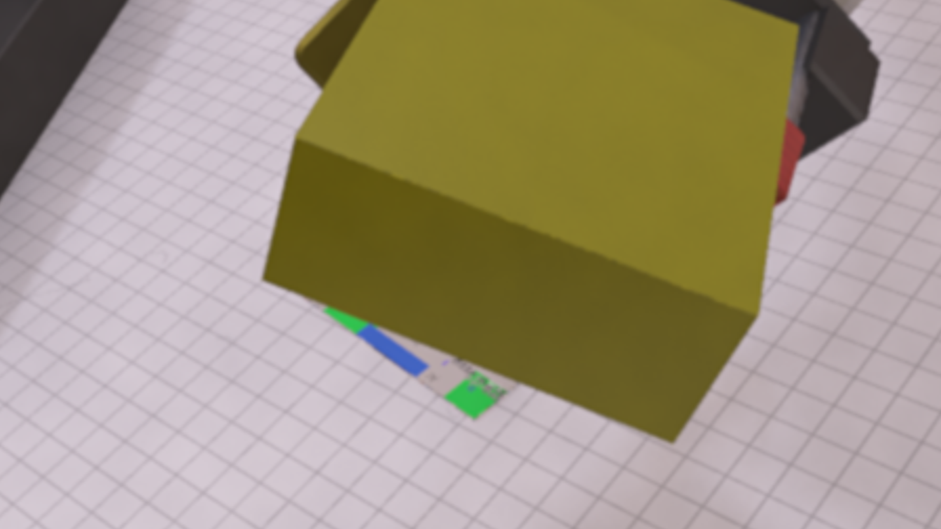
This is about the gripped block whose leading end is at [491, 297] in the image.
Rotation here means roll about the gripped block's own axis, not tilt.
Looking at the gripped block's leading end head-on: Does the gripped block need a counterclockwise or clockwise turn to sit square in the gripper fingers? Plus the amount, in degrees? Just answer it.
clockwise, 26°

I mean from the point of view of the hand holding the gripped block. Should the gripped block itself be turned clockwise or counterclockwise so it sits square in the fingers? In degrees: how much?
counterclockwise, 26°

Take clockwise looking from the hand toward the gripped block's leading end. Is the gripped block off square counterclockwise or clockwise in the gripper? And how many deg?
clockwise, 26°

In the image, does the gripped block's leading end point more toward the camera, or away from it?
toward

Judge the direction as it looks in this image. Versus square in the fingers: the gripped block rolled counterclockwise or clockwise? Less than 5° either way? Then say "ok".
counterclockwise
